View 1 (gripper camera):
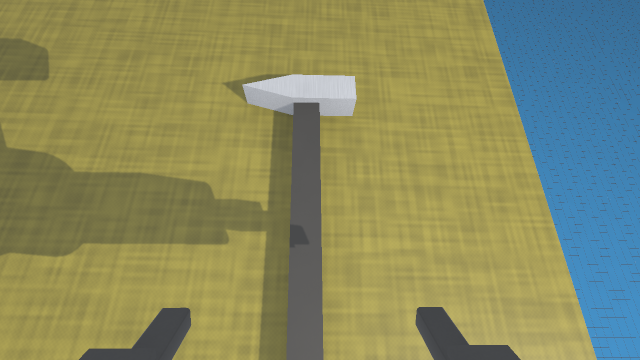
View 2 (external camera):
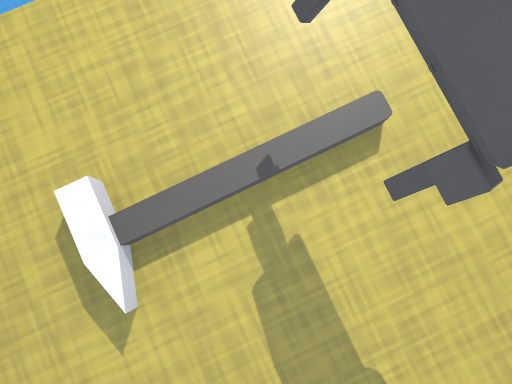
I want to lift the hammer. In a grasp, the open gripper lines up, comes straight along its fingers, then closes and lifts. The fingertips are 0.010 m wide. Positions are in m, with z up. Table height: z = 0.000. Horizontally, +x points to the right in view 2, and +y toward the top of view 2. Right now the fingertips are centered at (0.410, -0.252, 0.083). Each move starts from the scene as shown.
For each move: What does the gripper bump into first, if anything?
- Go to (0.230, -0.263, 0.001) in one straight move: The hammer
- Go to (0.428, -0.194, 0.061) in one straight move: Nothing
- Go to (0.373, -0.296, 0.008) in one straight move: Nothing
